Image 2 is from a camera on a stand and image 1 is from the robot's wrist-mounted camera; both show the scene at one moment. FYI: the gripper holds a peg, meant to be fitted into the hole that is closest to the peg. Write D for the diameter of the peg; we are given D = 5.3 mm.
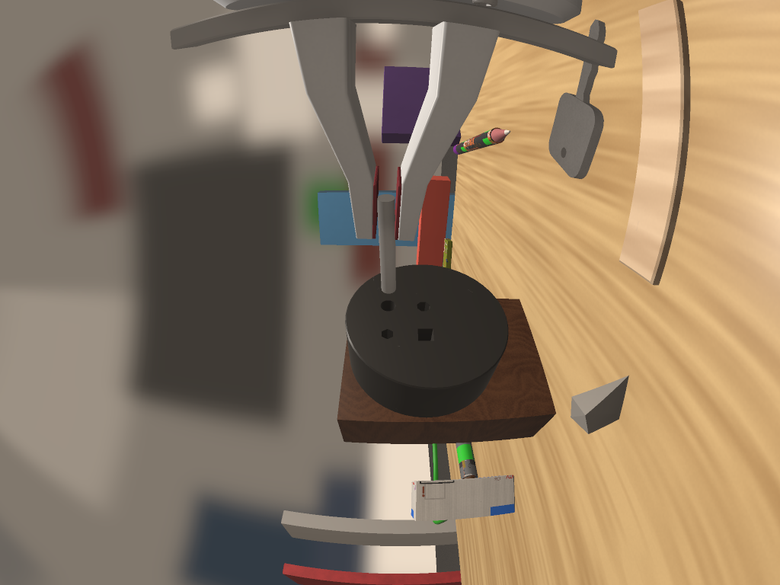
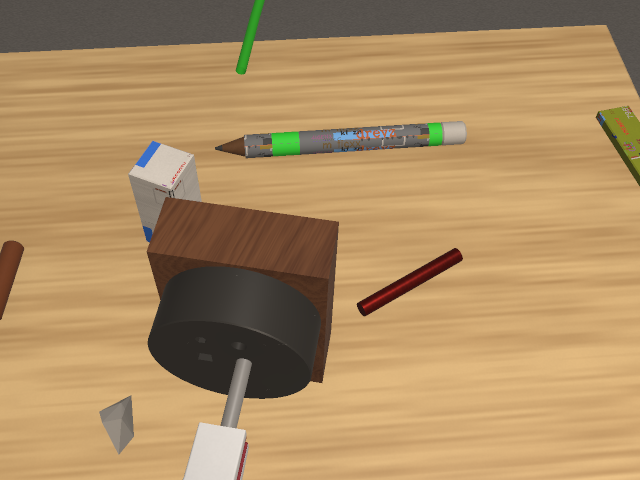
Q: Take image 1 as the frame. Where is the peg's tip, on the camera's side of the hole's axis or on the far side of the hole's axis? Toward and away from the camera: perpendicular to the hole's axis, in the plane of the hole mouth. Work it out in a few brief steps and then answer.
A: Image 1: leading end at (388, 288), hole at (388, 305)
Image 2: leading end at (244, 362), hole at (239, 346)
Let g be the gap along the axis, d the offset away from image 1's camera, and s the offset to the right in image 1
s ≈ 0.1 mm
In image 1 it looks 6.2 mm out along the axis: 0.7 g + 0.72 d = 6.2
In image 2 it looks 5.0 mm out along the axis: 0.9 g - 0.08 d + 0.43 s = 5.0
Solving: g = 5.8 mm, d = 3.0 mm
Answer: far side
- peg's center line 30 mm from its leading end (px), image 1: (386, 216)
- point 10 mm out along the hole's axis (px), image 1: (388, 285)
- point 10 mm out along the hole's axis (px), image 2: (232, 372)
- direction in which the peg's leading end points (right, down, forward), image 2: [0.16, -0.79, 0.60]
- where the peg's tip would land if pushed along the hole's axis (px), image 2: (247, 347)
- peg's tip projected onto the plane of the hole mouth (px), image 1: (388, 299)
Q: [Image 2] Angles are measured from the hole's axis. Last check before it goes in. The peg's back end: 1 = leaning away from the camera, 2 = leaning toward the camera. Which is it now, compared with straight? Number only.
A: 2
